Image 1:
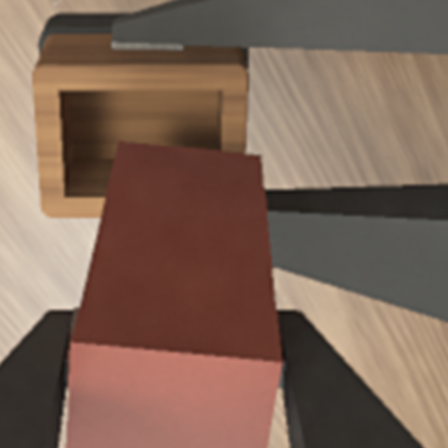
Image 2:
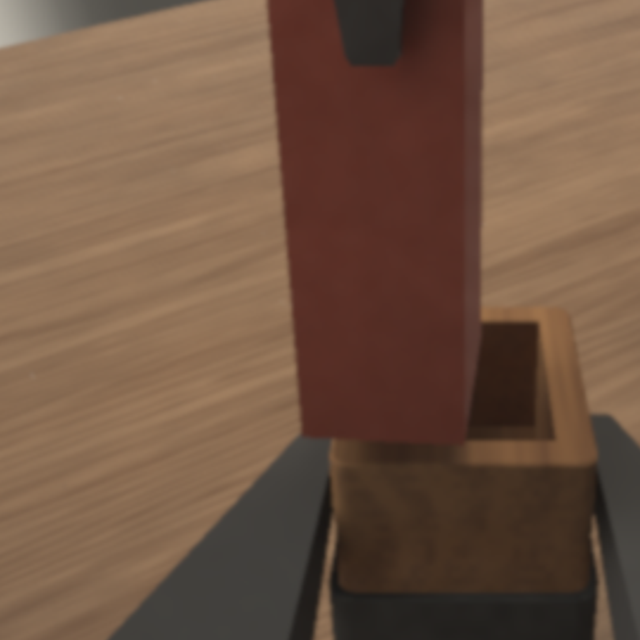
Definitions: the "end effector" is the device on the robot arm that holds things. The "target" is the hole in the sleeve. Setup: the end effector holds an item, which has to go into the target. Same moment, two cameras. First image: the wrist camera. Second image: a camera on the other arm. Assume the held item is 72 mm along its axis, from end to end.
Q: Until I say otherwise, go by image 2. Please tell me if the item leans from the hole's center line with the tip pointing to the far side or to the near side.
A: near side
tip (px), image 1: (185, 192)
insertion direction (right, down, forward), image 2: [0.00, 0.89, 0.46]
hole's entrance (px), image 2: (463, 374)
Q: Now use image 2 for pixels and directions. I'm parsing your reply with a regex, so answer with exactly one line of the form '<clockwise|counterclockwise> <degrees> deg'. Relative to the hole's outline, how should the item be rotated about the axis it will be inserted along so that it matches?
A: counterclockwise 5 deg
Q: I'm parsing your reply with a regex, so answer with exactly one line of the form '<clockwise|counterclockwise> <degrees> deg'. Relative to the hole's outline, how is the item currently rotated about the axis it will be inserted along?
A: clockwise 5 deg
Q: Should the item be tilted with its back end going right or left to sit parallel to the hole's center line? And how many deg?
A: 0 degrees
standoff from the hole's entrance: 4 mm
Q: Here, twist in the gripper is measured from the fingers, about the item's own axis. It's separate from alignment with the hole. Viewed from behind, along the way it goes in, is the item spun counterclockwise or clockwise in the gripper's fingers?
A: clockwise
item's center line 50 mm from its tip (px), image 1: (176, 325)
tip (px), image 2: (399, 382)
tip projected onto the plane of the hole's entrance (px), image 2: (400, 409)
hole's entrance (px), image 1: (141, 145)
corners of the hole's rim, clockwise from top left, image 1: (58, 89), (222, 90), (220, 197), (64, 197)
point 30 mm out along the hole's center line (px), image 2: (463, 182)
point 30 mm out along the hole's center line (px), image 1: (136, 210)
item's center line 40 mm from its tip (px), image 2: (390, 92)
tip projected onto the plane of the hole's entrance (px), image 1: (185, 183)
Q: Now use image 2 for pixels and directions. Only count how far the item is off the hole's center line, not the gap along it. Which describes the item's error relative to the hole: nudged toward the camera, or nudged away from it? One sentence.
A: It's nudged toward the camera.
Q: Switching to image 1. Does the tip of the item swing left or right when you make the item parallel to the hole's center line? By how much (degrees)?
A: left, 2 degrees
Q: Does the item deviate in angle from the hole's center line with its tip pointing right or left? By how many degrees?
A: right, 2 degrees
